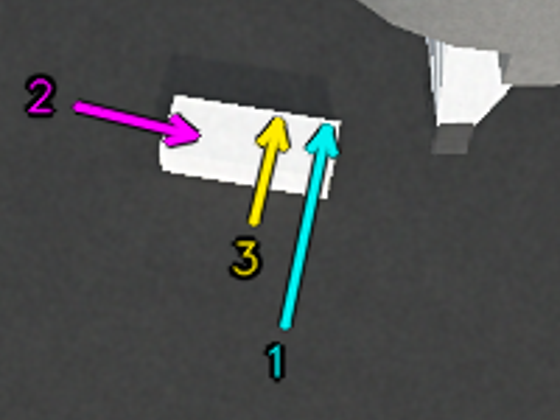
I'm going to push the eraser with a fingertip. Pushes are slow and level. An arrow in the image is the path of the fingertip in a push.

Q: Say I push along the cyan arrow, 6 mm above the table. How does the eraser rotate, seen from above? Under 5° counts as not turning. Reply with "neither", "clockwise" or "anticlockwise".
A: anticlockwise

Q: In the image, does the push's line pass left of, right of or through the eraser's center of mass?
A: Right of it

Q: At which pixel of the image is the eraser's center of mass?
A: (250, 146)

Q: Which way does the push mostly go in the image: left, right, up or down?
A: up

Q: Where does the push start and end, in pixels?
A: From (285, 325) to (326, 129)
